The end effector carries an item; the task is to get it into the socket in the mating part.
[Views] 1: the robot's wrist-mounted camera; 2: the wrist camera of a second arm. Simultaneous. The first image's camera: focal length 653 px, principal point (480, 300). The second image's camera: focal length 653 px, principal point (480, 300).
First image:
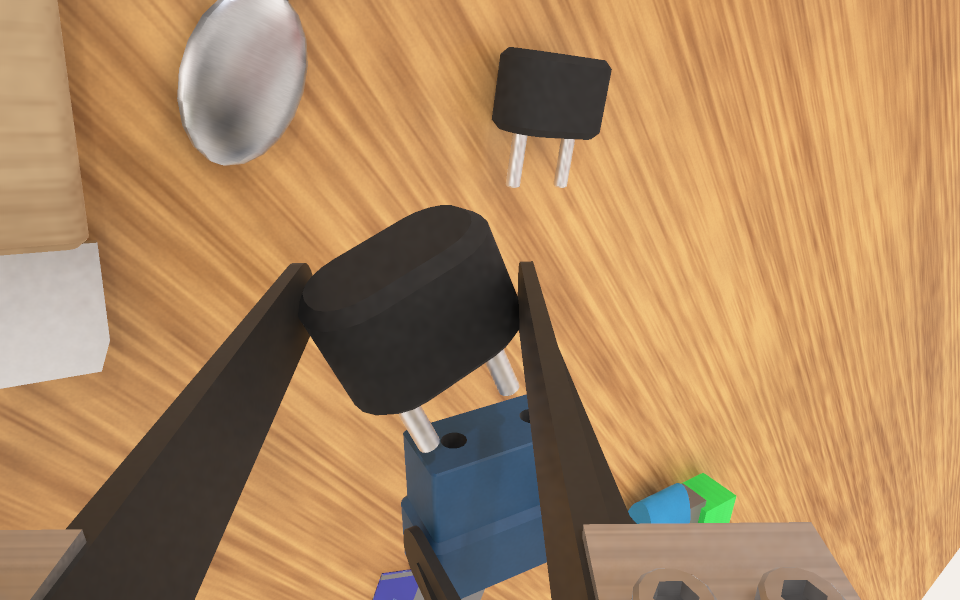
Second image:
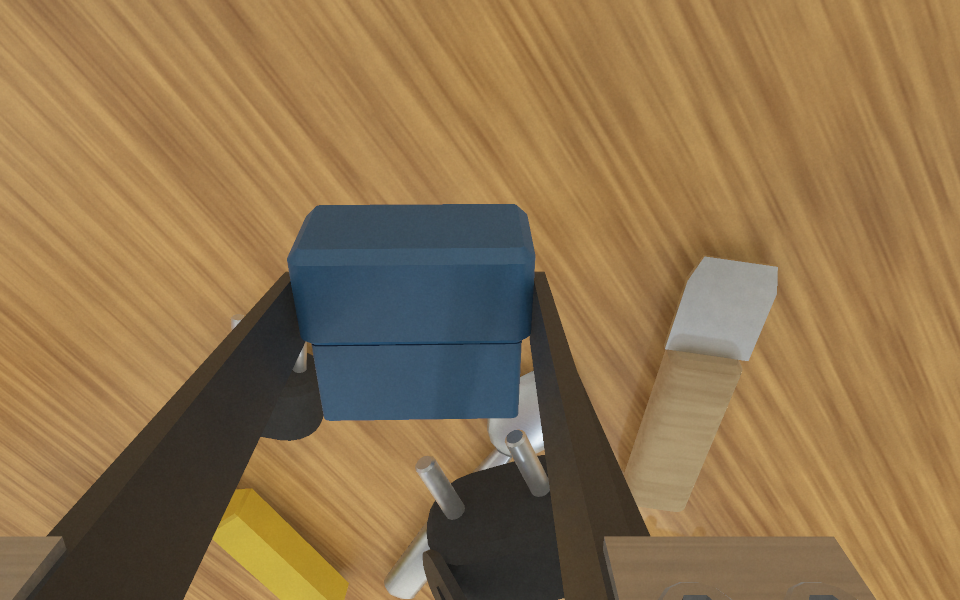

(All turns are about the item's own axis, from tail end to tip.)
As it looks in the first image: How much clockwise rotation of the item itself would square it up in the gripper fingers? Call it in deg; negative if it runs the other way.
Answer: +29
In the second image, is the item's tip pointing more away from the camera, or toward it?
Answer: toward
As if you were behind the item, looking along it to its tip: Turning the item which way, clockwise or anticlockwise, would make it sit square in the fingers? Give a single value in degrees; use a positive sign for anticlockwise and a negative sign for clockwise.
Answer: -29
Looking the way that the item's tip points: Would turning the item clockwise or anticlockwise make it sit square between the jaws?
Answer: clockwise
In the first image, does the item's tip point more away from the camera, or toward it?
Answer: away
